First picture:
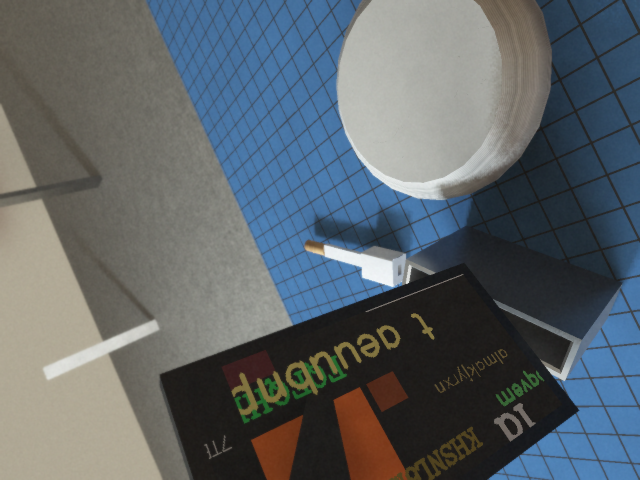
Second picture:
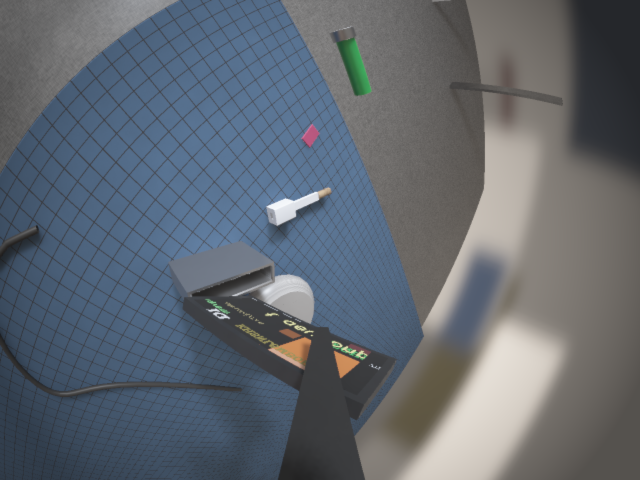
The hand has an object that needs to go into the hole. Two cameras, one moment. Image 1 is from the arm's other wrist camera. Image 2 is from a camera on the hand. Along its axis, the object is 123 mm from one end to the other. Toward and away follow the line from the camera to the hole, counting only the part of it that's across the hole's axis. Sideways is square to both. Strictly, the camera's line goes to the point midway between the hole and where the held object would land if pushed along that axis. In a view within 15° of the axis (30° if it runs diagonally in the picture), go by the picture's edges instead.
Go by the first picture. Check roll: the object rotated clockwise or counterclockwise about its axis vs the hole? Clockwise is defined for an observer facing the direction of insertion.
clockwise
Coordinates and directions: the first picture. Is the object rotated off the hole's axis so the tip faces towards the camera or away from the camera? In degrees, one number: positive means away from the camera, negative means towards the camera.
-6
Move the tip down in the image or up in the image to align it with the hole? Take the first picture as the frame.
up
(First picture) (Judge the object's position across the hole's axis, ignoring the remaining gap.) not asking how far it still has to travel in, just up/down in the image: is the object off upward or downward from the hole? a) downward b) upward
a
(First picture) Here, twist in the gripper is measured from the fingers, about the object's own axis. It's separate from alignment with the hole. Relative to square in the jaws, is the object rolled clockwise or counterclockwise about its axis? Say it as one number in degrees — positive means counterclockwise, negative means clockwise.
-30
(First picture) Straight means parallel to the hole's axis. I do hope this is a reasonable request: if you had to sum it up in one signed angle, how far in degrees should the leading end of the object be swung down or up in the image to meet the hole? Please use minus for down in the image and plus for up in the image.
+11°
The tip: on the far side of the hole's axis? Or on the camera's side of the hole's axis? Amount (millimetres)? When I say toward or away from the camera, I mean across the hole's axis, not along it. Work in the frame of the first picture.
camera's side, 9.0 mm
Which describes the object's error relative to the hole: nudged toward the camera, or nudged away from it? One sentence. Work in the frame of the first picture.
It's nudged toward the camera.
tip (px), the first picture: [510, 334]
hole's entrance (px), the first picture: [477, 313]
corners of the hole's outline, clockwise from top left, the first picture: [410, 267], [570, 342], [558, 370], [406, 292]
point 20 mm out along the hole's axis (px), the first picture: [453, 334]
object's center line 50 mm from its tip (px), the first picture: [414, 384]
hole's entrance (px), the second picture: [234, 287]
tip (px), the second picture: [220, 301]
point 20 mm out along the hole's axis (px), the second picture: [248, 299]
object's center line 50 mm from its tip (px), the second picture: [270, 331]
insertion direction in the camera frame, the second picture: [-0.71, -0.30, 0.64]
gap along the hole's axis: 6.7 mm
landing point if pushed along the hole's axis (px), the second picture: [216, 297]
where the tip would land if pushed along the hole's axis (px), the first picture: [517, 327]
